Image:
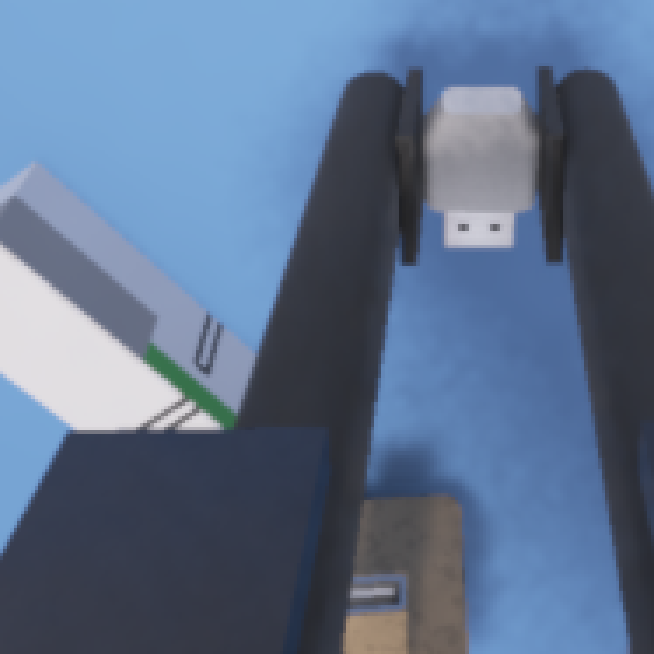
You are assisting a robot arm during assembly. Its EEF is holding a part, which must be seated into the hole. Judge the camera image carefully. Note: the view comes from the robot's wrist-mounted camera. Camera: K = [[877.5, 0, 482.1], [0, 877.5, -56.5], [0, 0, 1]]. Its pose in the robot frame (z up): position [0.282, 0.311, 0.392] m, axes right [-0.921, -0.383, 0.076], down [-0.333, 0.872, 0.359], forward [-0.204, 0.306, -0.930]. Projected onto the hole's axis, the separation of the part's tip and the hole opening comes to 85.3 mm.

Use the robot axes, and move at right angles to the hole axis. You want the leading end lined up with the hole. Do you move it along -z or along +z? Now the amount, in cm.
+z, 0.46 cm
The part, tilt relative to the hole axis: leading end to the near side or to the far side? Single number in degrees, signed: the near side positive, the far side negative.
-15
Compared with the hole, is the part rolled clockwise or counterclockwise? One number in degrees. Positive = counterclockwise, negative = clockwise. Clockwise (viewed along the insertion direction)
-4
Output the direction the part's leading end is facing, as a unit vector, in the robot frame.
[-0.37, 0.89, -0.26]
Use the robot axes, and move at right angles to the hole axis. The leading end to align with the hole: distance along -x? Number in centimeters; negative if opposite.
-2.00
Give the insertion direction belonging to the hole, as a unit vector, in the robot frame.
[-0.37, 0.93, 0.00]
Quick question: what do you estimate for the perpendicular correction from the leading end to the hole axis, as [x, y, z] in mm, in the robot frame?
[20.0, 8.0, 4.6]
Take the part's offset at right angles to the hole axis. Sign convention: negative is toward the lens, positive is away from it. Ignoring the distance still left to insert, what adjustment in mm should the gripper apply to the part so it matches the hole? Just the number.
-4.5
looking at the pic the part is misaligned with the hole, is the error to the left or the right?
to the right
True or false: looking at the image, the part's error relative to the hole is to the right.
True
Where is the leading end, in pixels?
(478, 236)
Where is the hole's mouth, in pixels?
(370, 594)
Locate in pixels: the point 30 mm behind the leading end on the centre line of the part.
(481, 119)
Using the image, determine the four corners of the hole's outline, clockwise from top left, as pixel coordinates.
(340, 583), (400, 579), (400, 604), (338, 608)
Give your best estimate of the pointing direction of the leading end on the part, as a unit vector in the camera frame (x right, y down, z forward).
[-0.02, 0.81, 0.59]
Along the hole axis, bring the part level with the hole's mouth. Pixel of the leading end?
(473, 564)
